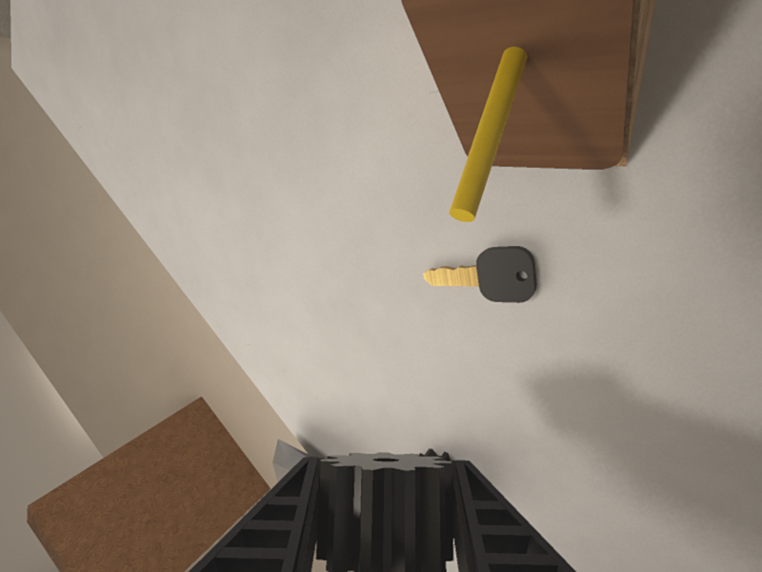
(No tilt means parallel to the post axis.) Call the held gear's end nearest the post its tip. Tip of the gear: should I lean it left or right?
Right.
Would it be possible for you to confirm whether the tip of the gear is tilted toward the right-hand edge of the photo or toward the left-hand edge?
It is tilted toward the left-hand edge.
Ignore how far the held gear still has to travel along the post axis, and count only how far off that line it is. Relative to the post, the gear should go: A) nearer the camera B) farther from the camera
A
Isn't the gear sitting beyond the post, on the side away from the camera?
Yes
